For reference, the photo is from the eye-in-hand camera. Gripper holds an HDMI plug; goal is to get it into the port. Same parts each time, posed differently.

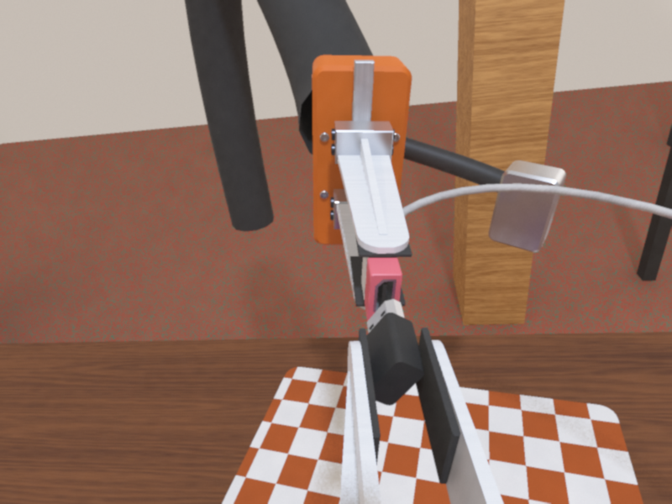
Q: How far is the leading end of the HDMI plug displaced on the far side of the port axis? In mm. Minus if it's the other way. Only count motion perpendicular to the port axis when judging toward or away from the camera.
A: -3.3
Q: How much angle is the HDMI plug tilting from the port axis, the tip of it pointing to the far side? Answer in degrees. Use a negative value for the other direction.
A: 0
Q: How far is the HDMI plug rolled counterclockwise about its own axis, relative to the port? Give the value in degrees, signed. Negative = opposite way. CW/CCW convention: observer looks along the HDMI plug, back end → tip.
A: -31
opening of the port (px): [384, 298]

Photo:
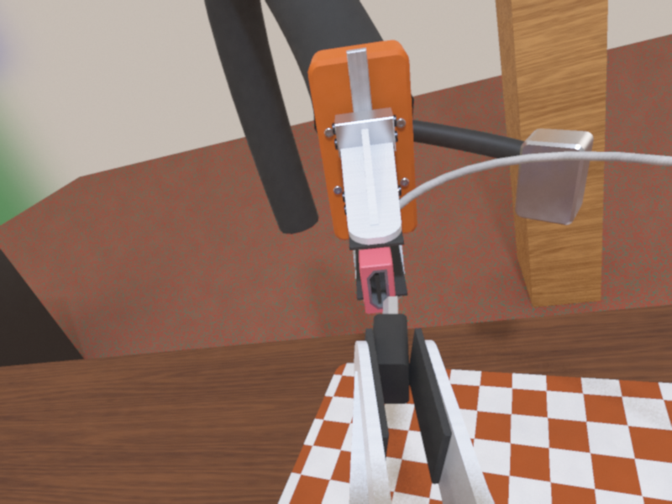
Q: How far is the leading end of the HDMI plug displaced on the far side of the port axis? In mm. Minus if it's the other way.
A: 1.7
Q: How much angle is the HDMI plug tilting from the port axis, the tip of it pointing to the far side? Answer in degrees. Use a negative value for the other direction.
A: 0
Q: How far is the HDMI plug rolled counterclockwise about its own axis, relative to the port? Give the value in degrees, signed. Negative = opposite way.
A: -2
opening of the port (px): [378, 290]

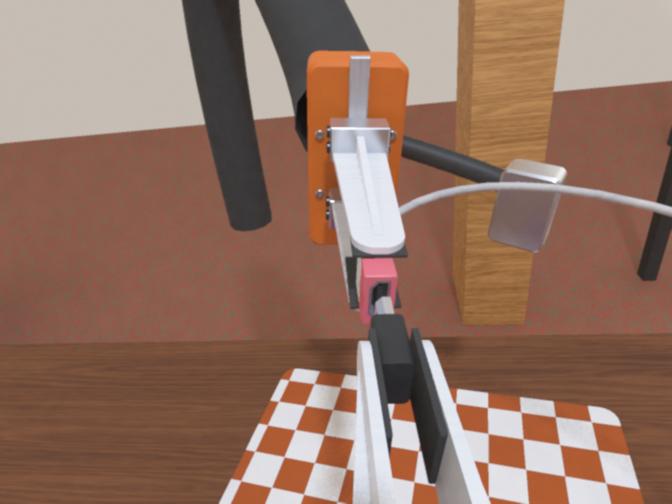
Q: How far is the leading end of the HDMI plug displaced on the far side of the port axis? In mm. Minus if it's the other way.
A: 0.0
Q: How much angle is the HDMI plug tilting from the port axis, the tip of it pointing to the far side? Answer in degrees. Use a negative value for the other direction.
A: 0
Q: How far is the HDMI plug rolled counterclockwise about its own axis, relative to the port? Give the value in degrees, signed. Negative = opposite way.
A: 0
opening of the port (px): [378, 301]

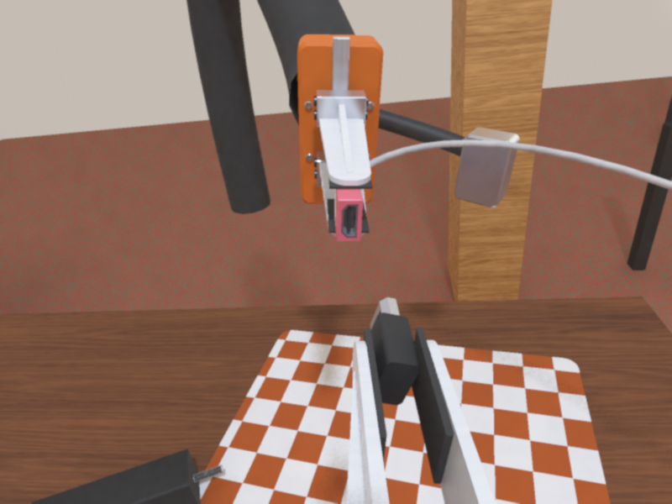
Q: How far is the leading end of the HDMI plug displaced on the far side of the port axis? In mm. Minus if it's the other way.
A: 2.0
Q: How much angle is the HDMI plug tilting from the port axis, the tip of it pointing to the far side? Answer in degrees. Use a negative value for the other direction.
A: 0
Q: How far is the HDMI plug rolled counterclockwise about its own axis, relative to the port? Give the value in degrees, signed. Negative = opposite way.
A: -14
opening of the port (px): [349, 221]

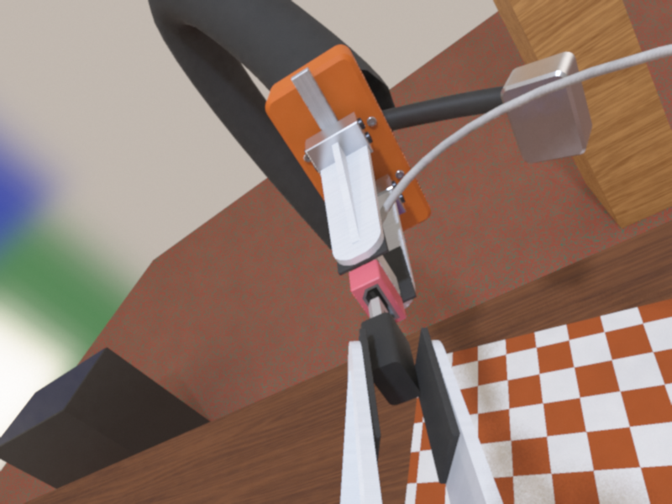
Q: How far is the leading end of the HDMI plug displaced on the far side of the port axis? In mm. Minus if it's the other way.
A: 0.0
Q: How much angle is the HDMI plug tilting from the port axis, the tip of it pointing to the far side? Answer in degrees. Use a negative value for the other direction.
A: 0
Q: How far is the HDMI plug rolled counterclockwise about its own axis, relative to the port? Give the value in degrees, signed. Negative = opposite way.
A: -1
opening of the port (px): [379, 305]

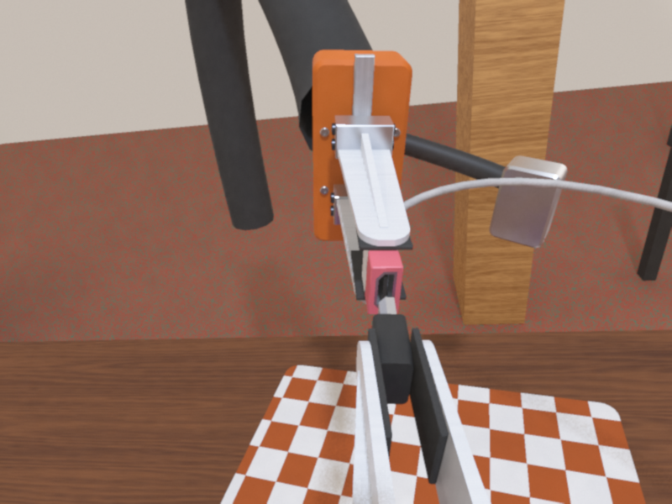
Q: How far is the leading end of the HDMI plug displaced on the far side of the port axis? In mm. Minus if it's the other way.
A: -0.4
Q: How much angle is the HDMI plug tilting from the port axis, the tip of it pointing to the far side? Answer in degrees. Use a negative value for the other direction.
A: 1
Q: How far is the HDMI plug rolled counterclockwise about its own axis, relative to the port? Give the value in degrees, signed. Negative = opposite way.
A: 0
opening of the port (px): [385, 291]

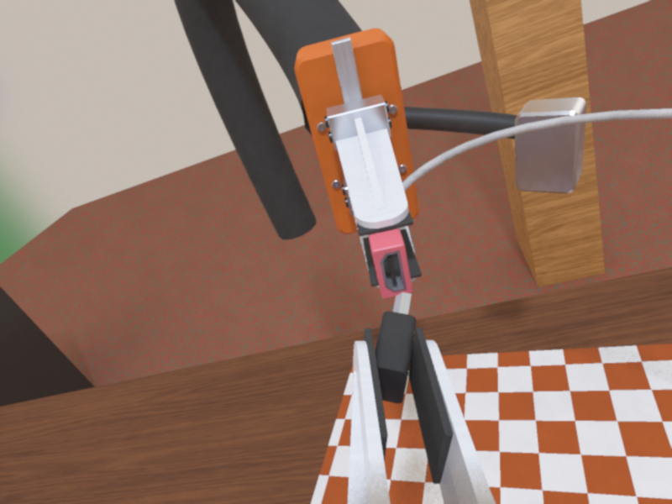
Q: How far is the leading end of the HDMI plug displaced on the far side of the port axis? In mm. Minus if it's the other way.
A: 4.7
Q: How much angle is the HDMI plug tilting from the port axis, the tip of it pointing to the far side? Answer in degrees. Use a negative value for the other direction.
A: -5
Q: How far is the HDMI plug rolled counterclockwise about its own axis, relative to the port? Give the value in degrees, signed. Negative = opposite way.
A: -14
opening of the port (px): [393, 272]

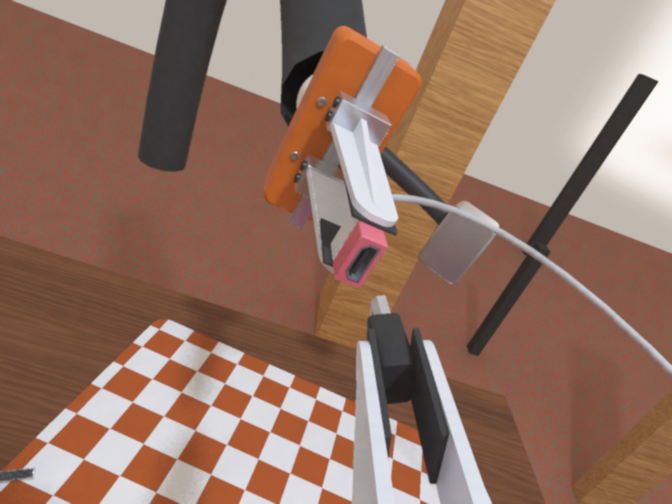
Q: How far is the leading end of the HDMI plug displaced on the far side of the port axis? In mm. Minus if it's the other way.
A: 4.7
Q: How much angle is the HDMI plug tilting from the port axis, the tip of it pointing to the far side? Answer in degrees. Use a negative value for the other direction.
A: -2
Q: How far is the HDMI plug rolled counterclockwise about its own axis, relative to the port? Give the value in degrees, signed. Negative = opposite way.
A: 29
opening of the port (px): [360, 263]
